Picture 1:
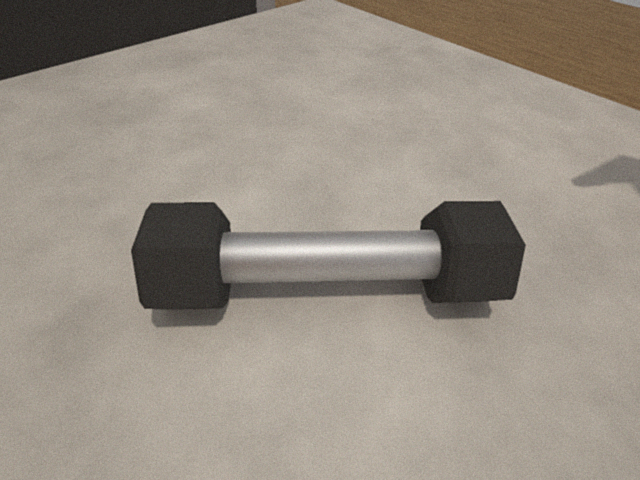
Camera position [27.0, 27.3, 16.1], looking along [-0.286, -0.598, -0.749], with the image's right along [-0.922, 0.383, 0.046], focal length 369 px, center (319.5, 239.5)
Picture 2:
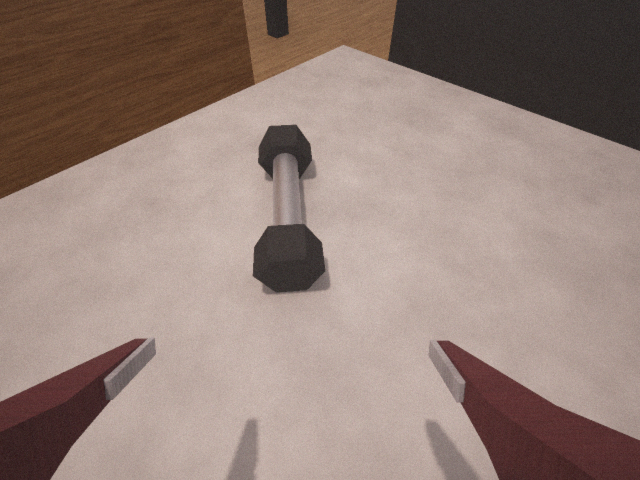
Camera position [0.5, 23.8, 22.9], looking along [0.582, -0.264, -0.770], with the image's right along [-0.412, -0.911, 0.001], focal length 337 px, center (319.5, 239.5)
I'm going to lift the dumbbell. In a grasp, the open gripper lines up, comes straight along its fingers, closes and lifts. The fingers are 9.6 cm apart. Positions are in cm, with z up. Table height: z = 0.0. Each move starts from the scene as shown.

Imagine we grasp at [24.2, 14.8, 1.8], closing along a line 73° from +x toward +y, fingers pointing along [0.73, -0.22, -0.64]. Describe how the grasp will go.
It swings in the fingers, since they grip too far from its center of mass.

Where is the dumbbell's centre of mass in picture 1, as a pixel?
[330, 256]

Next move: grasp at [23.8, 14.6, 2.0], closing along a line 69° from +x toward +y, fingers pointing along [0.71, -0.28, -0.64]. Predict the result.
It swings in the fingers, since they grip too far from its center of mass.

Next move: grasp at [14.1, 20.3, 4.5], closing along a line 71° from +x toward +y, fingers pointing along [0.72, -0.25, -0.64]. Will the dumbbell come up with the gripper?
No

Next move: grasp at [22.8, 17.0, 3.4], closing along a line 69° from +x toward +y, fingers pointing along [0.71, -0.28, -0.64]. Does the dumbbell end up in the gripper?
No
